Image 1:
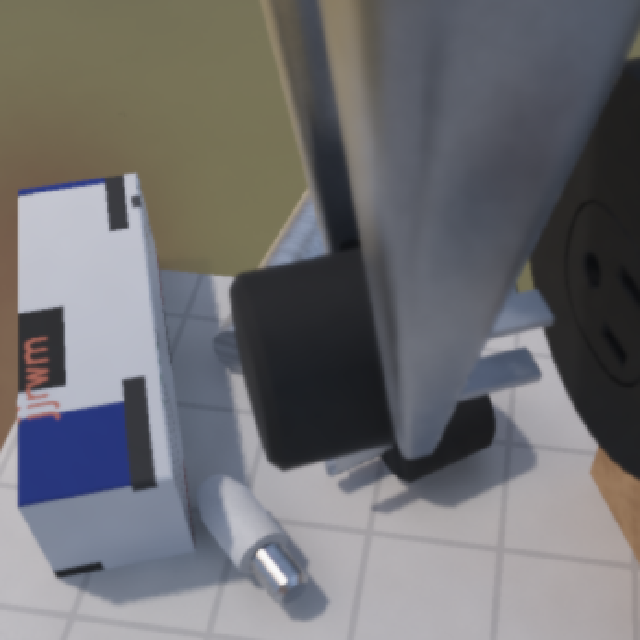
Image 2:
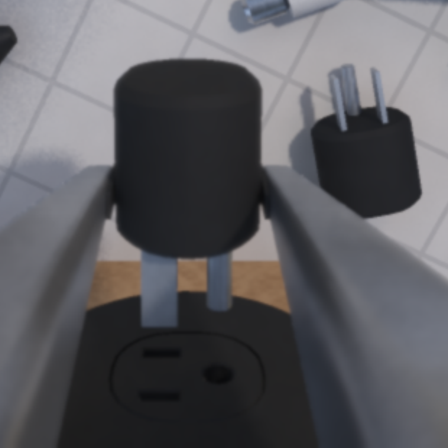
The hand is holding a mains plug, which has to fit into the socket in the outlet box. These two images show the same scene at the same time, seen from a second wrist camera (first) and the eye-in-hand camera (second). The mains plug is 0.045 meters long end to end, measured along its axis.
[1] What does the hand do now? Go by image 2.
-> It's lined up and straight, so push it straight in.
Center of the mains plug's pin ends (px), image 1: (527, 312)
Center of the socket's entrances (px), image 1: (607, 294)
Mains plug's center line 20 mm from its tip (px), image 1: (407, 340)
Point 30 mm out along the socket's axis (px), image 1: (430, 336)
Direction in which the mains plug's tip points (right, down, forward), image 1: [0.95, -0.23, 0.19]
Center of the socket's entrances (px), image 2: (187, 372)
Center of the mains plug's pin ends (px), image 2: (187, 306)
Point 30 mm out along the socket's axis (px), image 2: (187, 224)
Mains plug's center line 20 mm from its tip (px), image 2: (187, 205)
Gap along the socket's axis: 14 mm
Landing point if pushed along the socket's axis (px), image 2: (187, 372)
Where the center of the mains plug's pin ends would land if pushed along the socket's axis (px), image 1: (607, 294)
